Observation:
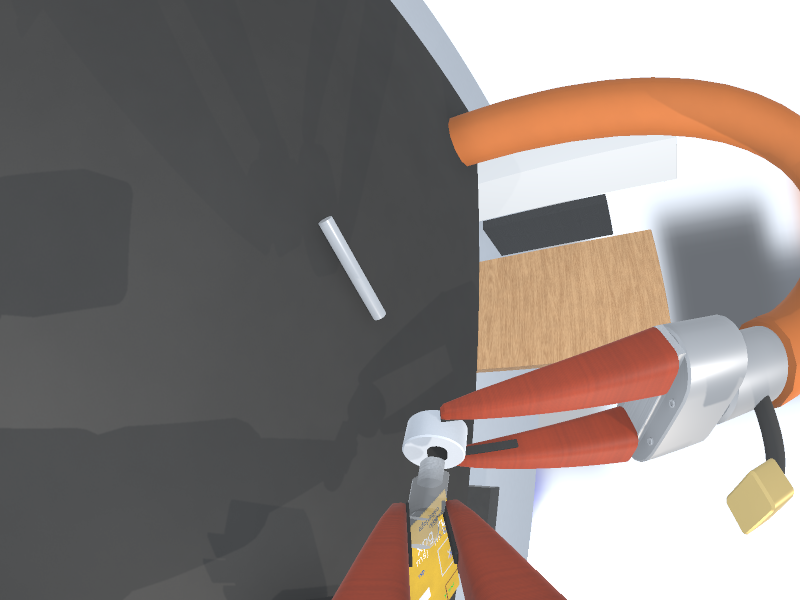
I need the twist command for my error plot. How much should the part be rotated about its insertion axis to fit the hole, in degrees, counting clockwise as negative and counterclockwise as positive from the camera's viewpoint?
29.8°
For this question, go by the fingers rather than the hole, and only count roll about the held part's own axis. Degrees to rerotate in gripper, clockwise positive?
-22.9°
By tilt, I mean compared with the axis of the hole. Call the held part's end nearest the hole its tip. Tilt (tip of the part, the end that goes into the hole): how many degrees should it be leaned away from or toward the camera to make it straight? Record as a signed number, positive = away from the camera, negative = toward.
8.1°
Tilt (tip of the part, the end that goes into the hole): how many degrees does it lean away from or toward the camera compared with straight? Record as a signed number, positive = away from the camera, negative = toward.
-8.1°
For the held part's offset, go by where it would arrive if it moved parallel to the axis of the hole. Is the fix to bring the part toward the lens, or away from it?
Away from the lens, 5.2 mm.
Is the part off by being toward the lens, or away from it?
Toward the lens, 5.2 mm.
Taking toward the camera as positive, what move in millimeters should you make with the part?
-5.2 mm
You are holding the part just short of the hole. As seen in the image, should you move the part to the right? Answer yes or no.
Yes
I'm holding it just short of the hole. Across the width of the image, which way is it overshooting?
To the left.
